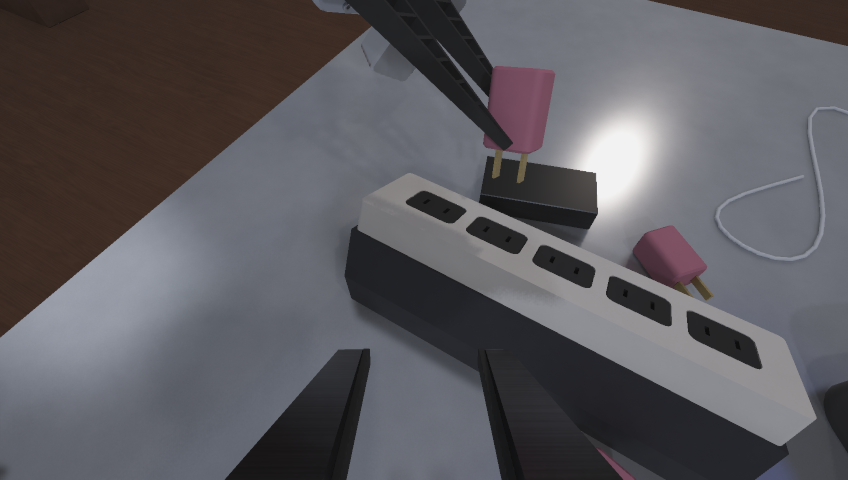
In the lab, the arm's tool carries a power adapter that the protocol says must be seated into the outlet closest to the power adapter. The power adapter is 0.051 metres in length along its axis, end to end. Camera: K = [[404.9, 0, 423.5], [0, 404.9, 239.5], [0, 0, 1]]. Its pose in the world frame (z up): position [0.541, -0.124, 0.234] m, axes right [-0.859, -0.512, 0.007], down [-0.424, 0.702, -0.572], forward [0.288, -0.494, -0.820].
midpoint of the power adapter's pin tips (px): (507, 179)
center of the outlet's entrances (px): (497, 234)
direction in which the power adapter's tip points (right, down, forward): [-0.07, 0.92, 0.39]
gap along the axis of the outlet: 29.9 mm
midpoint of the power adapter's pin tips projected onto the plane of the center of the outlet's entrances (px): (489, 229)
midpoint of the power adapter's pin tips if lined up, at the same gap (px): (516, 183)
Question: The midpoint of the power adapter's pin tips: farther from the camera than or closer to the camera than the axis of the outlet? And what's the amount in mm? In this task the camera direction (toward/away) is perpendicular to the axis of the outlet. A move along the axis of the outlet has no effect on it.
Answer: 1.3 mm farther
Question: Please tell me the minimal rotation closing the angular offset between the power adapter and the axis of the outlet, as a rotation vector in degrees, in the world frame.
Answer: [-5, -11, -5]
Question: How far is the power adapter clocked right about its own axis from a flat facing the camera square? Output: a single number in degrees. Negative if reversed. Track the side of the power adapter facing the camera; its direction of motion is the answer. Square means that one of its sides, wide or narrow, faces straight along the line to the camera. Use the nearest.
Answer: -17
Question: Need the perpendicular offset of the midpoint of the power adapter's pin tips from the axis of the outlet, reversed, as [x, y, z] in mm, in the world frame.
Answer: [-5.0, 0.4, 0.2]
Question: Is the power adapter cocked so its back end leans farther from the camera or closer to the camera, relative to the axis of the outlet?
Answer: farther
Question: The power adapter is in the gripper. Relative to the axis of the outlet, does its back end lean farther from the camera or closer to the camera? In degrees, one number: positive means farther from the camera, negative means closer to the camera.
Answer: 7
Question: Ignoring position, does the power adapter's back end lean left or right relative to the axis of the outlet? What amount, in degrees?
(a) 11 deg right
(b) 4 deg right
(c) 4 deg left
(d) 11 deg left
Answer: d
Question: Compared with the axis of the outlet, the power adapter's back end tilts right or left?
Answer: left
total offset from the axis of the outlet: 5.0 mm
